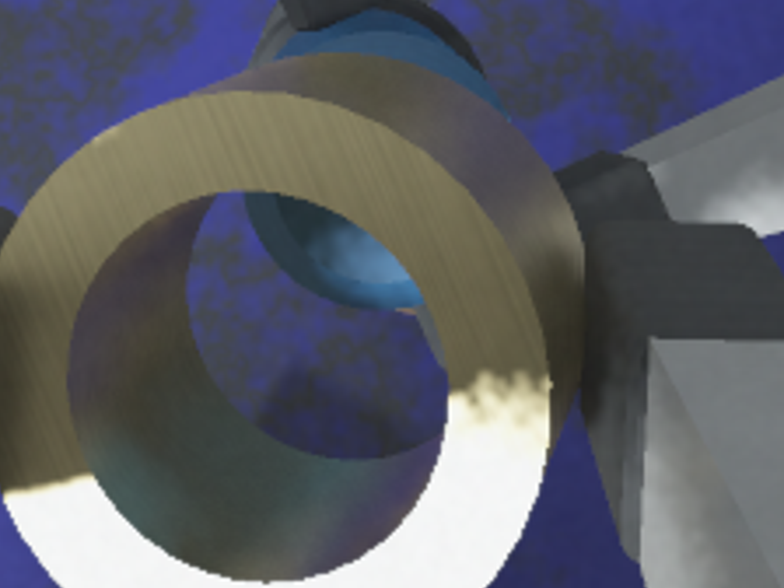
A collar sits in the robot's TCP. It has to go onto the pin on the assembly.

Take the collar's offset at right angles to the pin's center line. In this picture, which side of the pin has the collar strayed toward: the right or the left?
It has strayed toward the left.
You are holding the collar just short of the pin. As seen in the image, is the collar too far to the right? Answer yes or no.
No
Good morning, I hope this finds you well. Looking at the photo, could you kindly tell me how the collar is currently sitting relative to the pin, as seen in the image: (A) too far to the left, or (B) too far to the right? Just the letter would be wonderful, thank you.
A
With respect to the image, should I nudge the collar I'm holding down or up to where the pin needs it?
up
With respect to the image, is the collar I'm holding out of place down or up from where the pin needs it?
down
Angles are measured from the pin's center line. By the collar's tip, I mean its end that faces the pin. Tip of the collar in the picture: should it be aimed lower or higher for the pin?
lower
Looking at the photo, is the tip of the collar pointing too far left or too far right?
It's pointing too far right.
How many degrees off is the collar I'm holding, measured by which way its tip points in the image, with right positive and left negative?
12.5°
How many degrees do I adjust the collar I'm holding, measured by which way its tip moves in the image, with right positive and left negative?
-12.5°
